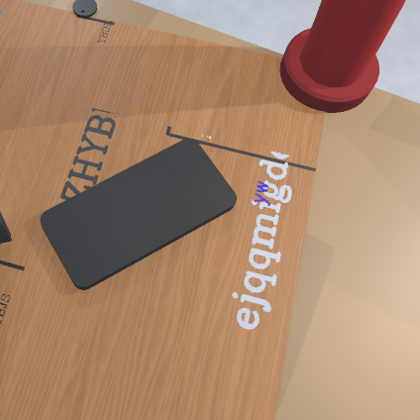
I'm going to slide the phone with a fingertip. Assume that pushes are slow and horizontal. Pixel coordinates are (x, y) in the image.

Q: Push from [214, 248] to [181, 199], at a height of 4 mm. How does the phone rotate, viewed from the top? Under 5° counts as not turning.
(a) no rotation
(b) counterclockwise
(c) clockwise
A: b
